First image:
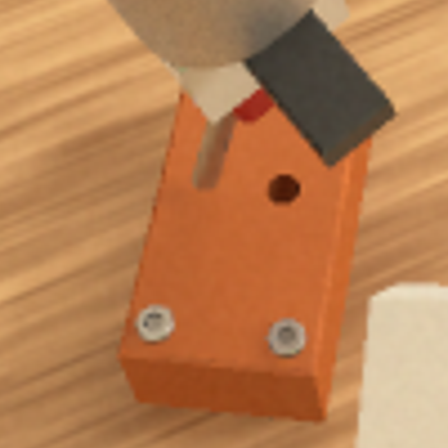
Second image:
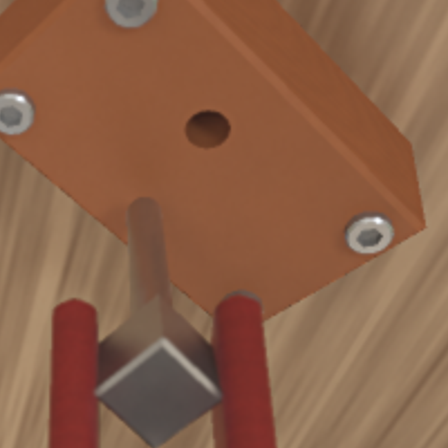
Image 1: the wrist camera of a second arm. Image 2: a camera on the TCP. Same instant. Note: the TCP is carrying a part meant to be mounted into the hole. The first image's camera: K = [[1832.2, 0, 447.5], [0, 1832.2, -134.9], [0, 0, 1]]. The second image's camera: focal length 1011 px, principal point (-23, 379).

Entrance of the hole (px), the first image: (283, 189)
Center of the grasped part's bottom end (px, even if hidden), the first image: (204, 181)
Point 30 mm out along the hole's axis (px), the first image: (264, 103)
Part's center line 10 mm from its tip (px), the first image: (213, 149)
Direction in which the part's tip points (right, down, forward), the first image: [-0.25, 0.66, 0.70]
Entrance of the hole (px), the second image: (207, 129)
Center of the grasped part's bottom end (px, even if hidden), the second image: (143, 211)
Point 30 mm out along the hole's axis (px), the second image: (198, 276)
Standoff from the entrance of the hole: 4 mm
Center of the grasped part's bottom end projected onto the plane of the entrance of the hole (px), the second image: (146, 193)
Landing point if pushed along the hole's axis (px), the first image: (207, 192)

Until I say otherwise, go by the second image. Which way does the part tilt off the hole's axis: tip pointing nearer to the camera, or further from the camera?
Further

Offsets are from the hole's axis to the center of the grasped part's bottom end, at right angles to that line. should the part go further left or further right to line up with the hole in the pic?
further right

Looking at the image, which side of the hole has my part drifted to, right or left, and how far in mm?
Left, 8 mm

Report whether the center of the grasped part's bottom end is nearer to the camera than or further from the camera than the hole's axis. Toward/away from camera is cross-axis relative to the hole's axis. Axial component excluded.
Further

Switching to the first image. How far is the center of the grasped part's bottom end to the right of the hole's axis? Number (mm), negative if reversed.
-13

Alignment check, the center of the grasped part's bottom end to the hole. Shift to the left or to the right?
Right
